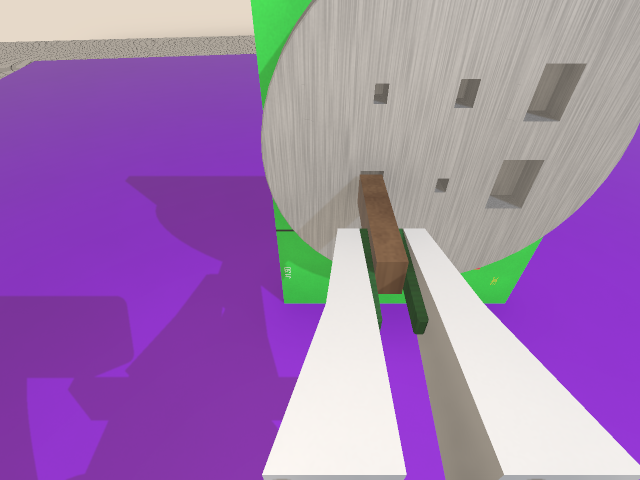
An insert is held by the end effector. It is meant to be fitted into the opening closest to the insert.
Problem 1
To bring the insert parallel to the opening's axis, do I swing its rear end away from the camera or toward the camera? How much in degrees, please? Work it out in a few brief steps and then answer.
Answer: Tip at (369, 188)
30 mm back along its center line: (381, 241)
If it were straight, that would be at (380, 245)
The difference has a component of 3.4 px toward the camera
At about 2.54 px/mm, that's 3.4 / 2.54 = 1.3 mm
Its rear end leans asin(1.3 / 30) = 2° that way, so its tip points away from the camera
Answer: Away, 2 degrees
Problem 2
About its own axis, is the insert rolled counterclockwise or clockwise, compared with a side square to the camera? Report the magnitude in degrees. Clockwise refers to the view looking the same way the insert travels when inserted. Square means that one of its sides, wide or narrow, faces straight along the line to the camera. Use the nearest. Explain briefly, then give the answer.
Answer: Across its tip, its midline runs from (358, 188) to (380, 188)
Square to the camera, that would run from (358, 191) to (380, 186)
So it's rolled about 16° clockwise
Answer: Clockwise, 16 degrees
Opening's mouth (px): (370, 185)
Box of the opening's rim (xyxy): [358, 171, 384, 199]
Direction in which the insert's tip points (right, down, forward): [0.00, -0.62, 0.78]
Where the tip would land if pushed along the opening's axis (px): (368, 186)
